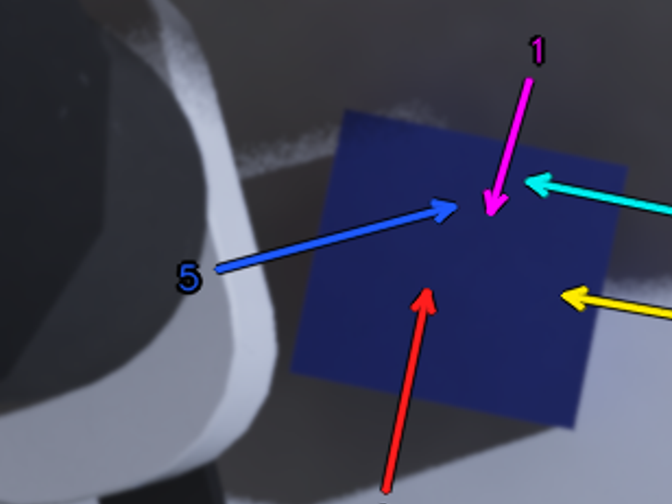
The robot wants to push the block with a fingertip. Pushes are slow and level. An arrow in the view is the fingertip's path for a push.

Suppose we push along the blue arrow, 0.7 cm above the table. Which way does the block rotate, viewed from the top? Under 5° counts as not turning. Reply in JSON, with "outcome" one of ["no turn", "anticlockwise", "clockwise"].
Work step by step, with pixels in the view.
The push goes from (218, 269) to (452, 206).
In the view, it goes mostly right.
The center of mass is at (465, 276). Projected to the push's height, it's at (469, 280).
The push's line passes above the center of mass.
Pushing right, above the center of mass, turns it clockwise.
Answer: {"outcome": "clockwise"}
